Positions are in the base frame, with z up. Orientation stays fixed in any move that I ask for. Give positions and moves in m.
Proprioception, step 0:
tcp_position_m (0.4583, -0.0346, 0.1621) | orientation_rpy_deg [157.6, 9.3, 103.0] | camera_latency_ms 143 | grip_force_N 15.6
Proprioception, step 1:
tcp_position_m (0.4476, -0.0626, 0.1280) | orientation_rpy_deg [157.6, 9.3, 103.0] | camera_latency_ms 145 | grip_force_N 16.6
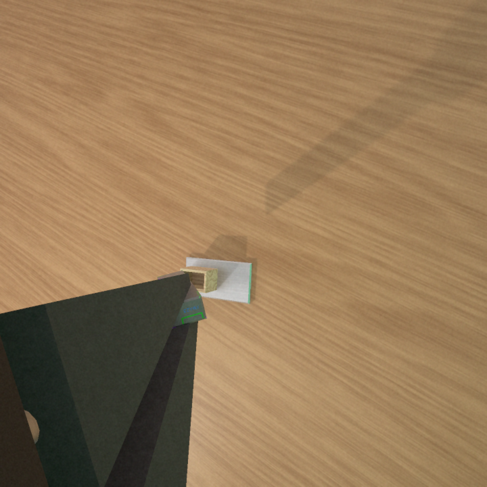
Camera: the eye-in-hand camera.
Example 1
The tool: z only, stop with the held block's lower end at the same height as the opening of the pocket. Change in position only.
(0.0000, 0.0000, -0.0211)

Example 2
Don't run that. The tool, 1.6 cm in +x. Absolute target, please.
(0.4636, -0.0626, 0.1280)
